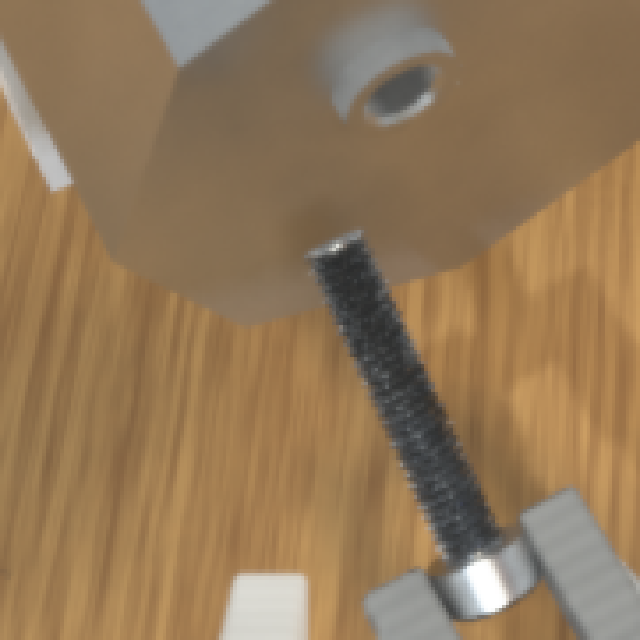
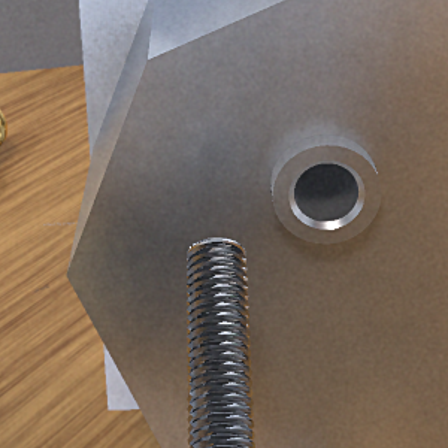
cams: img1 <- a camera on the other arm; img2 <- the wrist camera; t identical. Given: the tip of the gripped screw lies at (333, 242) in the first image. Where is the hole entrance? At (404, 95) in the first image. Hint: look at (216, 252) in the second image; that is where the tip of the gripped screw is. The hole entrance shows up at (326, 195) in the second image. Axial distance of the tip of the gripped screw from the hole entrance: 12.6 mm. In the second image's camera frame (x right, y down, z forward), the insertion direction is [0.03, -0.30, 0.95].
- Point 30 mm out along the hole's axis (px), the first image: (529, 296)
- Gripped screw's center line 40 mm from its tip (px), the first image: (477, 557)
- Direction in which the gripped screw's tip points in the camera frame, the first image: [-0.41, -0.91, -0.04]
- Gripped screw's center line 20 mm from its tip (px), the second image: (220, 397)
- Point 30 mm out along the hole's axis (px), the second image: (354, 308)
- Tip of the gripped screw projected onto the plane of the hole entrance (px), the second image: (215, 209)
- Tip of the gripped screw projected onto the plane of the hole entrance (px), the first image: (285, 159)

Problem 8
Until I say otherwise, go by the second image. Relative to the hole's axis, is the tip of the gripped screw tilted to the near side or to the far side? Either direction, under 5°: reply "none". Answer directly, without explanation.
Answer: Near side

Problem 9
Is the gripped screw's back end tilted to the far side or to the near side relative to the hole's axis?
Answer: Far side

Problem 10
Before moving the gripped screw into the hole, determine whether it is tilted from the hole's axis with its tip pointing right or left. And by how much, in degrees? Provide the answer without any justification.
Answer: Right, 3.3°

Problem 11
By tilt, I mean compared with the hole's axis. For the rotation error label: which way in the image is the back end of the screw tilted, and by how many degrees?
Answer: Left, 3.3°
